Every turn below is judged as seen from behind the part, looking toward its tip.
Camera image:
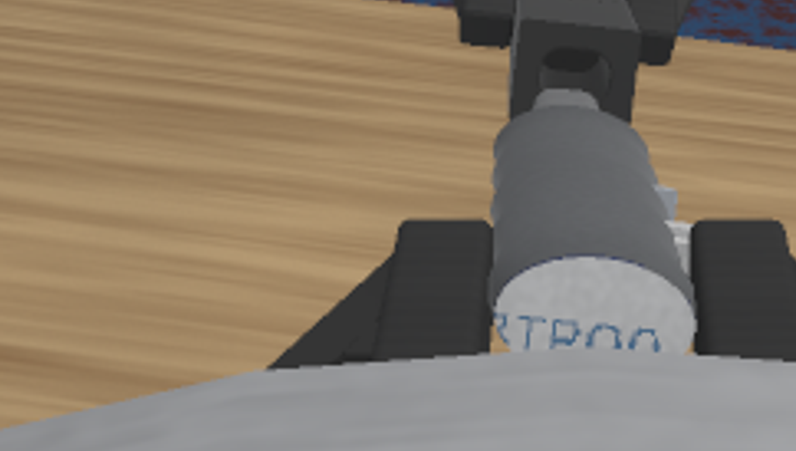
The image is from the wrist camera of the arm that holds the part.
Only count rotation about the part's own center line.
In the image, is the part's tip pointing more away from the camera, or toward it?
Away
